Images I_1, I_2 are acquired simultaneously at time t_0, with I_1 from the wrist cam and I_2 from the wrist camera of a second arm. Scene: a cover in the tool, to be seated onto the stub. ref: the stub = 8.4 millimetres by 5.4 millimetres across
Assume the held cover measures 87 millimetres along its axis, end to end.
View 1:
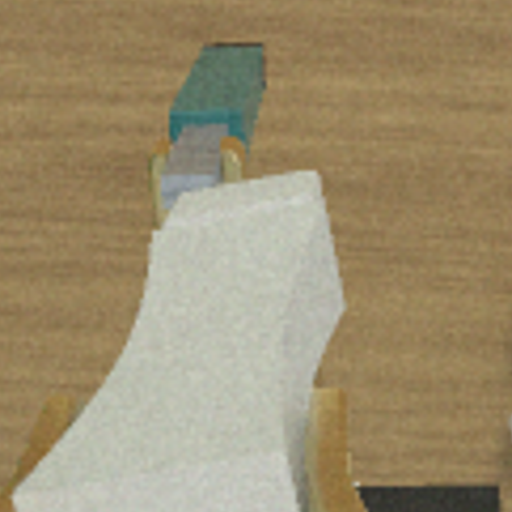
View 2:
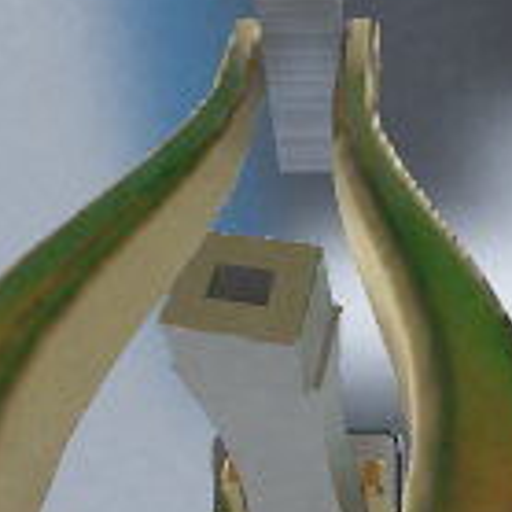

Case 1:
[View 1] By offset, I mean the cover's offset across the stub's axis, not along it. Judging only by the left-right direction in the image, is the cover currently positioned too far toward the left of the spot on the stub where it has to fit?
No

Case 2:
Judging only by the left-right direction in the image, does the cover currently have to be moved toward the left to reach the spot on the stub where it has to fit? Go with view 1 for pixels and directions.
Yes

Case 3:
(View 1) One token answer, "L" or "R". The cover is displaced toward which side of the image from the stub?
R

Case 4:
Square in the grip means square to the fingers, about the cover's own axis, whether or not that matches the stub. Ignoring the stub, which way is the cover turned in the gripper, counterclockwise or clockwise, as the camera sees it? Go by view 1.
It's turned counterclockwise in the gripper.

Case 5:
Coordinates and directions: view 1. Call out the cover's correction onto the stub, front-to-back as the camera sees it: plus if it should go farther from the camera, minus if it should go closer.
+4 mm

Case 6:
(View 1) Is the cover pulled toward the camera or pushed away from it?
pulled

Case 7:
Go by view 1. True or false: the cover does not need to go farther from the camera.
False

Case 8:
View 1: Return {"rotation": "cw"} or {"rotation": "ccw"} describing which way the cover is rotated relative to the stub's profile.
{"rotation": "ccw"}

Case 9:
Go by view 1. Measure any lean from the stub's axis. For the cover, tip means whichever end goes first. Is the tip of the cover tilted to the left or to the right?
The tip is tilted to the right.

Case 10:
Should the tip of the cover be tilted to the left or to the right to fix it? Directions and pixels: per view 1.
The tip should be tilted to the left.

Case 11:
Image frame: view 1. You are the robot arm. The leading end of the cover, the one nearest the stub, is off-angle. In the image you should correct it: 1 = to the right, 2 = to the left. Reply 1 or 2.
2
